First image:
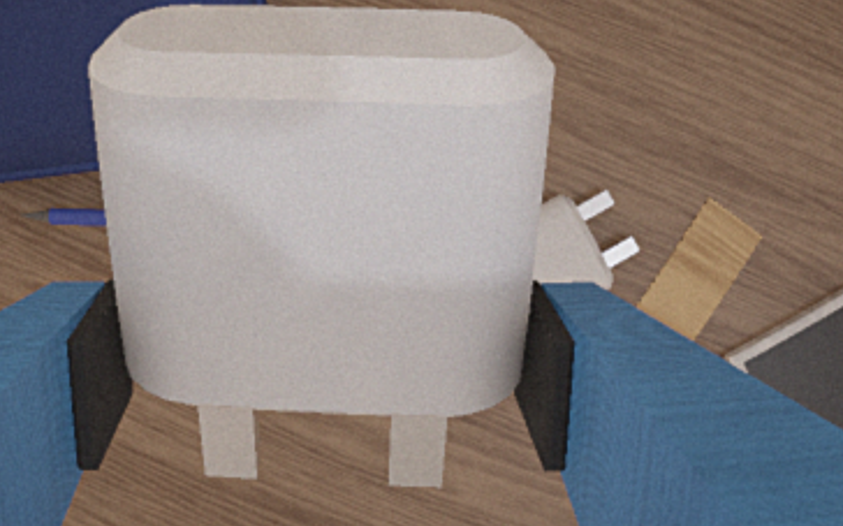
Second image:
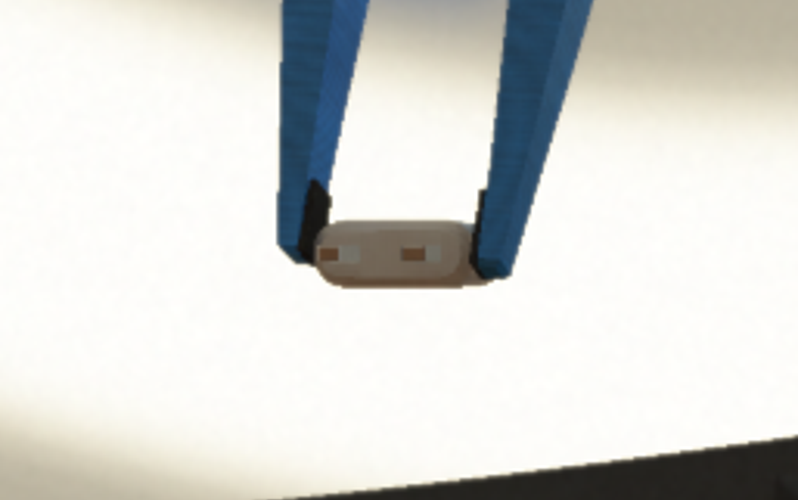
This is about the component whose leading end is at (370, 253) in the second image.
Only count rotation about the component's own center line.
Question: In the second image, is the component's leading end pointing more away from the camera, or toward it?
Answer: toward
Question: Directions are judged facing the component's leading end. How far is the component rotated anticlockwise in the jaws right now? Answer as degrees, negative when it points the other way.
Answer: 4
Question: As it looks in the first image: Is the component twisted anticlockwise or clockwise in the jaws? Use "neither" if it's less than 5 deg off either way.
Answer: neither
